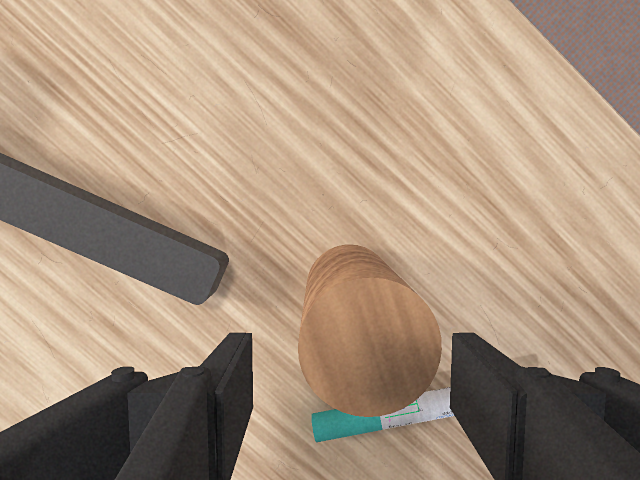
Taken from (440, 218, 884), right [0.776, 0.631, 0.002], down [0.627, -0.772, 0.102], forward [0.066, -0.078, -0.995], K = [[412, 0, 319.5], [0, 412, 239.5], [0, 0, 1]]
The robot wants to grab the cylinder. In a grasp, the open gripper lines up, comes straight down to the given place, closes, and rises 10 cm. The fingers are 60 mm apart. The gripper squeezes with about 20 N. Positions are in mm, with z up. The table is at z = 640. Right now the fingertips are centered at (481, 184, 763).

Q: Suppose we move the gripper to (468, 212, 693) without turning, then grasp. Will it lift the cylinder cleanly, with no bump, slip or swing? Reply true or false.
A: false
